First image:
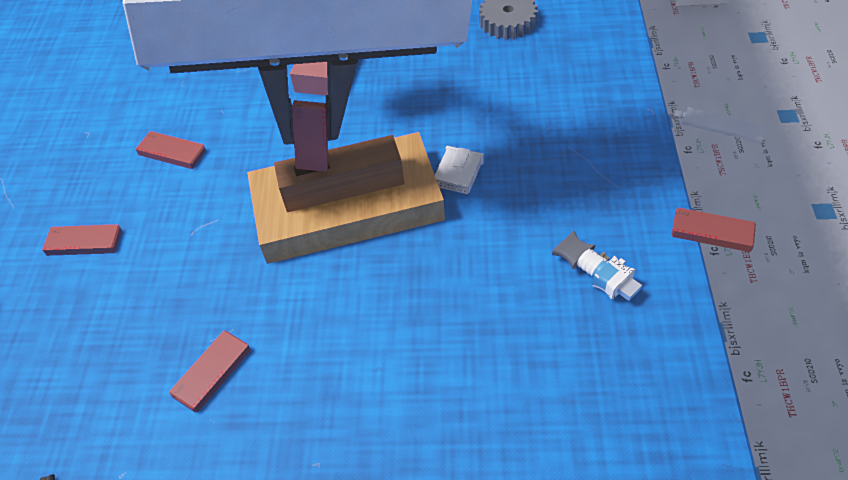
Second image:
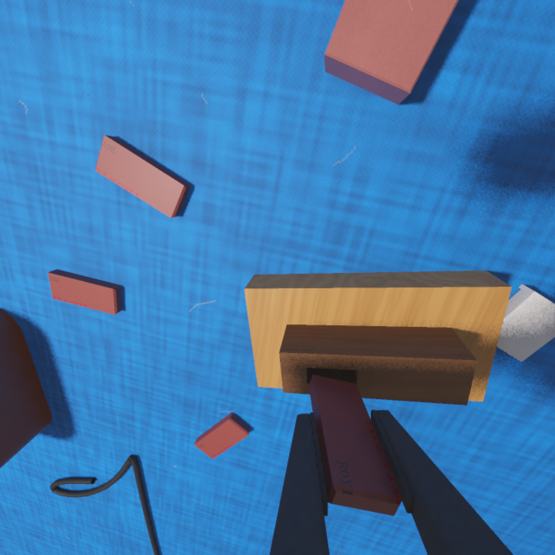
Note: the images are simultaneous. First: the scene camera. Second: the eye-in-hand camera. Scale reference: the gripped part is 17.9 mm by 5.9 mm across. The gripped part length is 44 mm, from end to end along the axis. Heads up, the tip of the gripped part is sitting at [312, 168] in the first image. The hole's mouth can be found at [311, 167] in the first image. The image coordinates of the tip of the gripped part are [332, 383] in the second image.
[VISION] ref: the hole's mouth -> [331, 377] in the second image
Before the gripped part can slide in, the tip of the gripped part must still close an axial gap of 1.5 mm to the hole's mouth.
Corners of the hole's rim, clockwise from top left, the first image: [293, 166], [327, 158], [330, 168], [295, 176]
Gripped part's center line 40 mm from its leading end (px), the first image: [309, 110]
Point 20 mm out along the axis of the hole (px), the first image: [305, 142]
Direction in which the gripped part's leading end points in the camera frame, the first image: [-0.07, 0.70, 0.71]
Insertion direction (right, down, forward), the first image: [0.07, 0.60, 0.80]
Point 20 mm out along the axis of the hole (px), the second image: [332, 419]
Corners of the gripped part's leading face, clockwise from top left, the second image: [314, 375], [352, 383], [349, 392], [311, 383]
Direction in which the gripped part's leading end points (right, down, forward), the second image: [0.01, -0.27, 0.96]
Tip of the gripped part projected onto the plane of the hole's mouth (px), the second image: [331, 381]
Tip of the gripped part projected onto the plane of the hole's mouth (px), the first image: [312, 169]
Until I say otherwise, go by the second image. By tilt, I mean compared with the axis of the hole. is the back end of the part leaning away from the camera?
no
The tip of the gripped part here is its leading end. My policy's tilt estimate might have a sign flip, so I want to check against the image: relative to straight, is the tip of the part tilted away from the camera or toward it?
The tip is tilted away from the camera.
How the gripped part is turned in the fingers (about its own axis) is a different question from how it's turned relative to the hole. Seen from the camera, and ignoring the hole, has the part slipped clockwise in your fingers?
Yes
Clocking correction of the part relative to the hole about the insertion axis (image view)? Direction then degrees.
CCW 18.0 deg
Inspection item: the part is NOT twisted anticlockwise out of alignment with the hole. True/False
True
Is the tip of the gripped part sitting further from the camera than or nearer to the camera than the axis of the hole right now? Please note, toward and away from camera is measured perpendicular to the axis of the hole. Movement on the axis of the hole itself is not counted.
Further
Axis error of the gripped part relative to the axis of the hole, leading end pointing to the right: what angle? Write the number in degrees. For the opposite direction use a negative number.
-9.6
